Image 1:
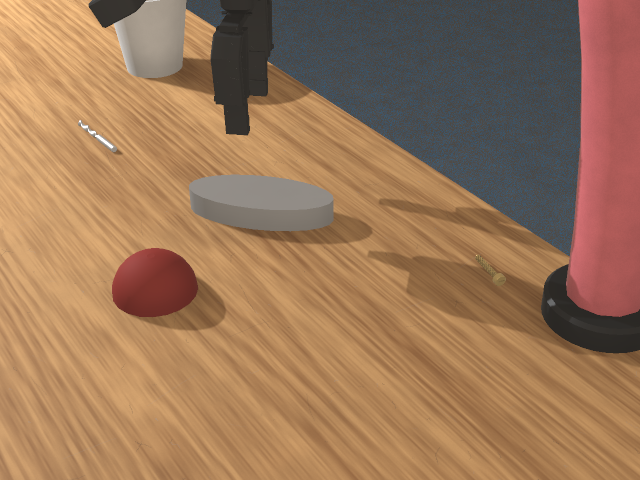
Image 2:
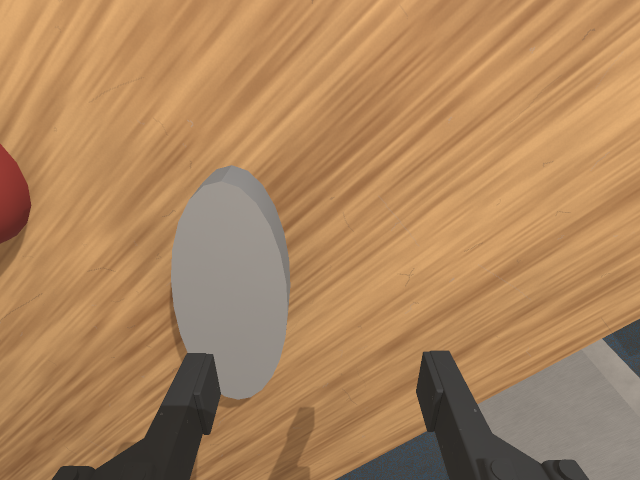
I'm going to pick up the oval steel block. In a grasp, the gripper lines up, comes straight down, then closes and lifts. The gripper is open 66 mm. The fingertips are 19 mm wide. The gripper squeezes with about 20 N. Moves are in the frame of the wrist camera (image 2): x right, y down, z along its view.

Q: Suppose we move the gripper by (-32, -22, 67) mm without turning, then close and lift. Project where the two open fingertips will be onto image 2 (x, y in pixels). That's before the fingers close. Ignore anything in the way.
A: (192, 281) and (321, 280)

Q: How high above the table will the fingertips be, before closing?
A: 6 mm

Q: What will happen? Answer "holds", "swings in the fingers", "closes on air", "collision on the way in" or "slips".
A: collision on the way in

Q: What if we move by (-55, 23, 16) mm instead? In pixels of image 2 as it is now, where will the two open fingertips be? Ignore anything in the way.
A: (82, 420) and (260, 418)

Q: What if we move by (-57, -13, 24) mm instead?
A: (90, 318) and (258, 317)

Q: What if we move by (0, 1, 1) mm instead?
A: (218, 375) and (418, 373)
